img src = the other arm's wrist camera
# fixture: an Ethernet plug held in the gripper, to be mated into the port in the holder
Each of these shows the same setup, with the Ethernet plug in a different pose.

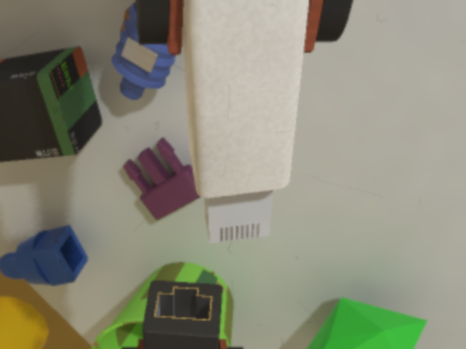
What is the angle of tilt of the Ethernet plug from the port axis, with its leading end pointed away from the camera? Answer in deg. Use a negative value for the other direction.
+7
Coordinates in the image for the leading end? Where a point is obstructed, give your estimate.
(236, 228)
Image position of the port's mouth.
(183, 306)
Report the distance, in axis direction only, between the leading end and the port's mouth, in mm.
22.4 mm

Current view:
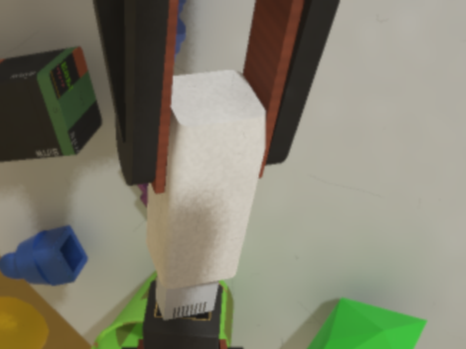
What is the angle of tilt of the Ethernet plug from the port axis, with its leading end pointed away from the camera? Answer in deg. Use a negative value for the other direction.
+5
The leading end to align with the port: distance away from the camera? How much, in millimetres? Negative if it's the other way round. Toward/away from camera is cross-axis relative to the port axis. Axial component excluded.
+0.1
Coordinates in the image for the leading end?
(184, 304)
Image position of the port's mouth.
(183, 306)
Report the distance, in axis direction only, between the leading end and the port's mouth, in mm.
0.7 mm

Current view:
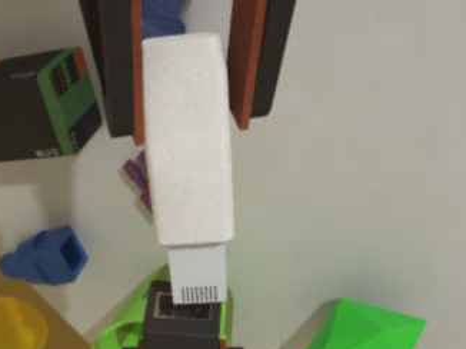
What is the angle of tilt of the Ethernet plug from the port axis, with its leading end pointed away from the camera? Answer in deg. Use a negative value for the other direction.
-19
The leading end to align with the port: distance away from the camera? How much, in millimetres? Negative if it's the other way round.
0.0
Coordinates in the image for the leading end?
(200, 296)
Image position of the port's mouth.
(183, 306)
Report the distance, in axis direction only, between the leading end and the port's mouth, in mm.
3.3 mm

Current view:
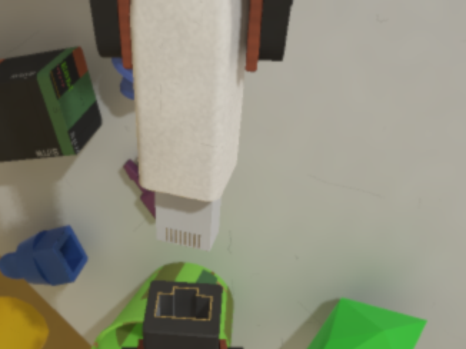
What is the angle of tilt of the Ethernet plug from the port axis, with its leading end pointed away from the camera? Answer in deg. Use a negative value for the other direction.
0
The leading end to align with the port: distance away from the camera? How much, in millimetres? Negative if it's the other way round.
-5.2
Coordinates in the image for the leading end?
(187, 236)
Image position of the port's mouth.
(183, 306)
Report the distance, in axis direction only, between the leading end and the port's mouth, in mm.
15.9 mm

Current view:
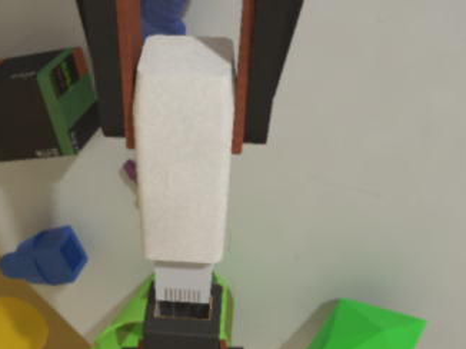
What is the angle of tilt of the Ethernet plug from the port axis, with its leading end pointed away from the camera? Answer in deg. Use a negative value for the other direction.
0
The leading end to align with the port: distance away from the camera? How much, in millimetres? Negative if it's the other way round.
0.0
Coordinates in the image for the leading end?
(183, 291)
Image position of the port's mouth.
(183, 306)
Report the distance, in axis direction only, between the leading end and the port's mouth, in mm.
4.7 mm
